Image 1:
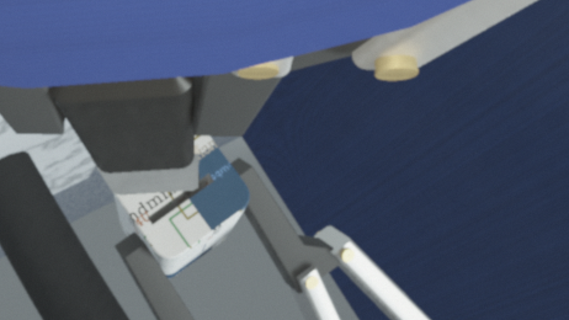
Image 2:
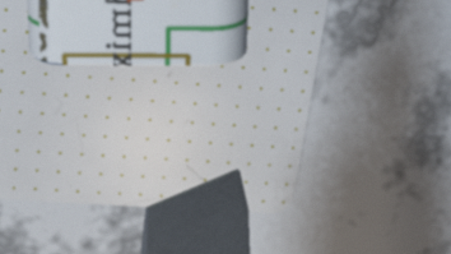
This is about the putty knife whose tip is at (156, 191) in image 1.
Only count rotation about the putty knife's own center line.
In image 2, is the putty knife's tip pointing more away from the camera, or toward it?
Toward

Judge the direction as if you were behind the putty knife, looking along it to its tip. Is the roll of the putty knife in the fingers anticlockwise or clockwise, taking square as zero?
Anticlockwise

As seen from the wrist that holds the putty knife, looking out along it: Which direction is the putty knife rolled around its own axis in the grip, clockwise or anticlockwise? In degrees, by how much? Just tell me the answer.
Anticlockwise, 4 degrees

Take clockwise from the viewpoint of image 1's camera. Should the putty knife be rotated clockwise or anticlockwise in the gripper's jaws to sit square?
Clockwise
